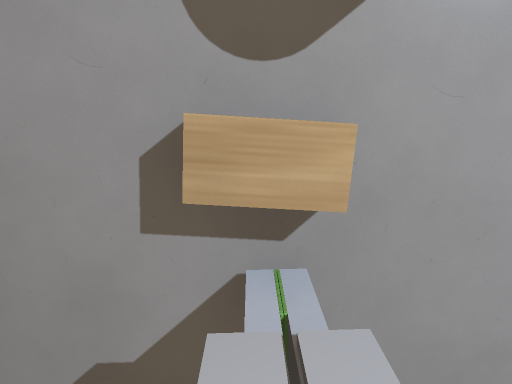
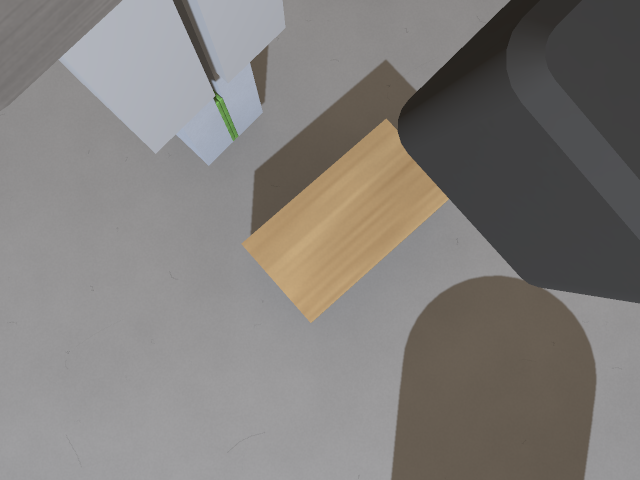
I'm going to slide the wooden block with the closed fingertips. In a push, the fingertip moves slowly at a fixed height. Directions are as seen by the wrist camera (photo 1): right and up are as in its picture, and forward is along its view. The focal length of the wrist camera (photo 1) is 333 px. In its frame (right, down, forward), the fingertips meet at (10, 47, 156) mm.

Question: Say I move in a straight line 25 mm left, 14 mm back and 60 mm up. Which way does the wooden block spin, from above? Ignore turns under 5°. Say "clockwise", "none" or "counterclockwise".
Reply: clockwise
